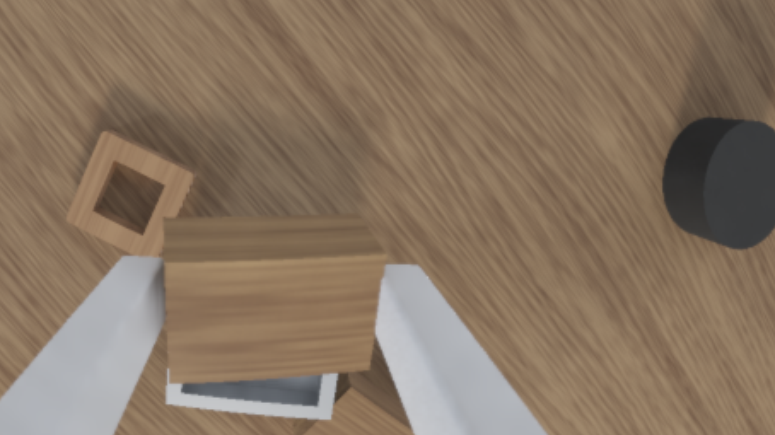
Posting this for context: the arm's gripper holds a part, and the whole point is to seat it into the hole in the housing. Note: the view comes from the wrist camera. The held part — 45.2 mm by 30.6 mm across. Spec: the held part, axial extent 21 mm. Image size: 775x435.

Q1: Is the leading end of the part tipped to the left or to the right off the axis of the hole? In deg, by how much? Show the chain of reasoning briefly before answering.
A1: Leading end at (260, 274)
20 mm back along its center line: (274, 321)
If it were straight, that would be at (257, 301)
The difference has a component of 18.7 px to the right
At about 4.81 px/mm, that's 18.7 / 4.81 = 3.9 mm
Its tail end leans asin(3.9 / 20) = 11° that way, so its leading end points to the left
Final answer: left, 11 degrees
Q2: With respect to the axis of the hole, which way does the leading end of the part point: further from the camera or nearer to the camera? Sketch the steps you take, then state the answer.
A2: Leading end at (260, 274)
20 mm back along its center line: (274, 321)
If it were straight, that would be at (257, 301)
The difference has a component of 19.5 px further from the camera
At about 4.45 px/mm, that's 19.5 / 4.45 = 4.4 mm
Its tail end leans asin(4.4 / 20) = 13° that way, so its leading end points nearer to the camera
Final answer: nearer
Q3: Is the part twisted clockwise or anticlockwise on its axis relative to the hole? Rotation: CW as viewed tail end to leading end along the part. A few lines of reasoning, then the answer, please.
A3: Across its leading end, its midline runs from (164, 276) to (351, 269)
Matched to the hole, that would run from (164, 271) to (350, 275)
So it's rolled about 4° anticlockwise
Final answer: anticlockwise
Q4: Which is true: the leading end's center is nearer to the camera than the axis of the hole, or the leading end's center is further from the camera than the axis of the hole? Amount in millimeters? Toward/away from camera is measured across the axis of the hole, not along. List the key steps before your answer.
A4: Leading end at (260, 274), hole at (253, 359)
Gap along the axis ≈ 45.1 mm
Pushed straight in, it lands at (263, 232)
Its miss has a component of 128.3 px nearer to the camera
Scale that way ≈ 2.96 px/mm
Offset = 128.3 / 2.96 = 43.3 mm
Final answer: nearer, 43.3 mm
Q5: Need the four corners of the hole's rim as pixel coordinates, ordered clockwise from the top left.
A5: (186, 307), (329, 322), (318, 406), (181, 393)
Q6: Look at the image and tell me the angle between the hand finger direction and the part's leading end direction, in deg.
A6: 16 degrees
